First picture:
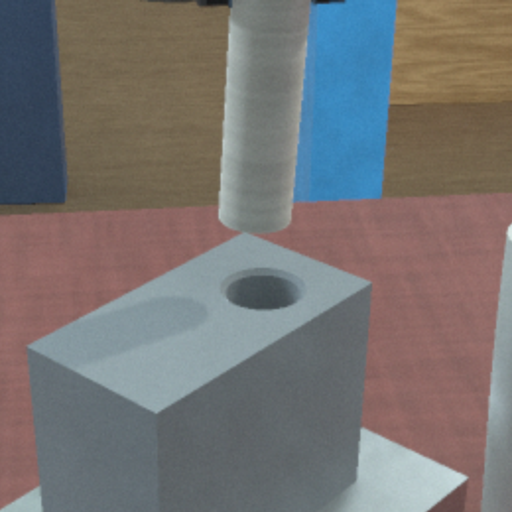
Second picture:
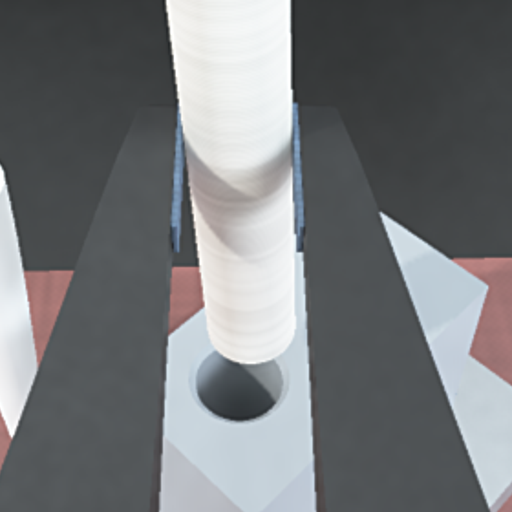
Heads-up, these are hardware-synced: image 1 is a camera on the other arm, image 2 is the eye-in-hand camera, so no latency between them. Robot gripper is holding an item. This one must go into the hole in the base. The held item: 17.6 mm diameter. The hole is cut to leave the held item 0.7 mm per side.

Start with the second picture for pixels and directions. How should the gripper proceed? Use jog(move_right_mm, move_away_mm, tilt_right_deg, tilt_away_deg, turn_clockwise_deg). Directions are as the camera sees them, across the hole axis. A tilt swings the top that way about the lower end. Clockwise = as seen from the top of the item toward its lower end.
jog(-2.4, 0.0, 3, 0, 0)
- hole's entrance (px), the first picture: (263, 288)
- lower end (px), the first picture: (254, 217)
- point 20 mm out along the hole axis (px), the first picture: (264, 215)
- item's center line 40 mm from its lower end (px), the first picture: (266, 54)
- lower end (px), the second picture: (251, 325)
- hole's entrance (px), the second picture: (239, 378)
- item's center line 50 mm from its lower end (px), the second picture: (239, 153)
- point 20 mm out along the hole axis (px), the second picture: (239, 324)
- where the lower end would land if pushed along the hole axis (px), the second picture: (250, 378)
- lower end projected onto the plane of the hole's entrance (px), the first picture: (253, 288)
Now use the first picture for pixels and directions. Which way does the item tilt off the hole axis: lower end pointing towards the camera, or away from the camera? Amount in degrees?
towards, 1°
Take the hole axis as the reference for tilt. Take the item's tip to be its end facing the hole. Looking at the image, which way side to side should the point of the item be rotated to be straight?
Right
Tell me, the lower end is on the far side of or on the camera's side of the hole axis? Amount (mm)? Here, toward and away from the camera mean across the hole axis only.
camera's side, 0.2 mm
